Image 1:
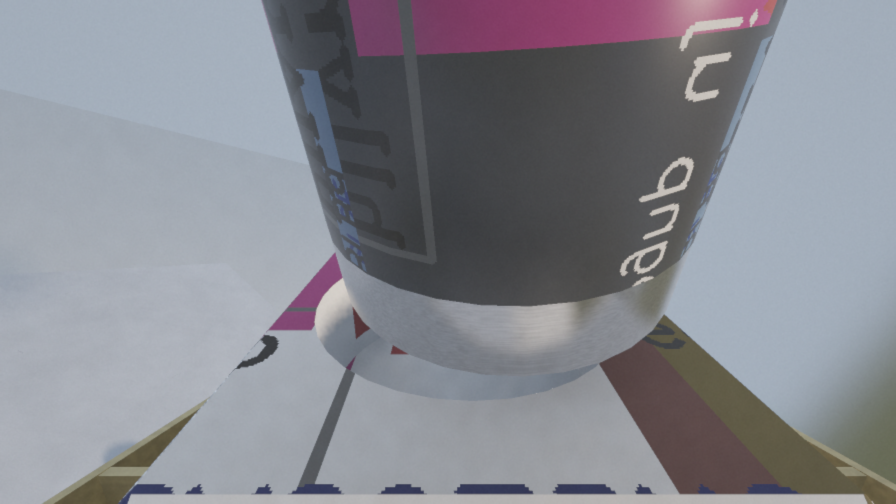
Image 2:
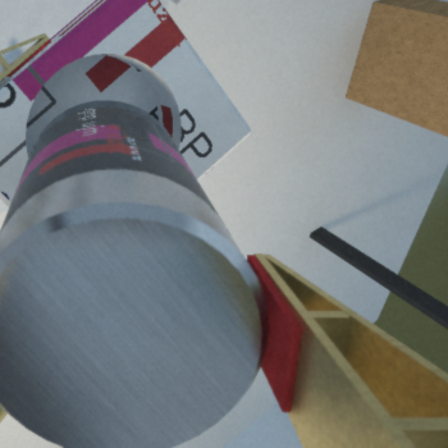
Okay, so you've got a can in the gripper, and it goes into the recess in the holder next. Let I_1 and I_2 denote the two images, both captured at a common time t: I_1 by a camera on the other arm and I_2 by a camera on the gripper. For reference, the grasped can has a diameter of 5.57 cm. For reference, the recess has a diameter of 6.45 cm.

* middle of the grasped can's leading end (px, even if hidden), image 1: x=498, y=256
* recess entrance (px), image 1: x=463, y=296
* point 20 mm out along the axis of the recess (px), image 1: x=465, y=211
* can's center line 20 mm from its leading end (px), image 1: x=500, y=150
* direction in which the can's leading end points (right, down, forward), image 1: [0.06, 0.83, 0.56]
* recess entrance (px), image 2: x=106, y=135
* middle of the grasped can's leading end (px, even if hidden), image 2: x=104, y=172
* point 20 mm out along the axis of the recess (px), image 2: x=120, y=145
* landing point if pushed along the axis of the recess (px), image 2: x=95, y=163
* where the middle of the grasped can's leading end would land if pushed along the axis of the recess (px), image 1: x=494, y=321
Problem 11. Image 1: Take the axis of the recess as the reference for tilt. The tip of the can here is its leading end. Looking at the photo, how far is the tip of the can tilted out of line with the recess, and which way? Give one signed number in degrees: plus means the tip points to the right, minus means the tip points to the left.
2°
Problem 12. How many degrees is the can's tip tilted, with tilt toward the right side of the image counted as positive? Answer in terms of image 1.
2°
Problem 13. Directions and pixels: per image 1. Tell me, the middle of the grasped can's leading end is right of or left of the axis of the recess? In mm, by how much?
6.9 mm right
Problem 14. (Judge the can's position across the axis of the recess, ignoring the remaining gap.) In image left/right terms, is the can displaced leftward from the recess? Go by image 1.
No
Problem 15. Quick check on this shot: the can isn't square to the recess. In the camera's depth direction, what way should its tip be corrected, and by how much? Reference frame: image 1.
Toward the camera, 14°
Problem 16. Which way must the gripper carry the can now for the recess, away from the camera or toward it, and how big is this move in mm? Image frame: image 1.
Away from the camera, 10.2 mm.
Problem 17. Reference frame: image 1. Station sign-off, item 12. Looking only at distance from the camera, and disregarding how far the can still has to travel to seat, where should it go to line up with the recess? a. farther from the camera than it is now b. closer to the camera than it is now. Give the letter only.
a
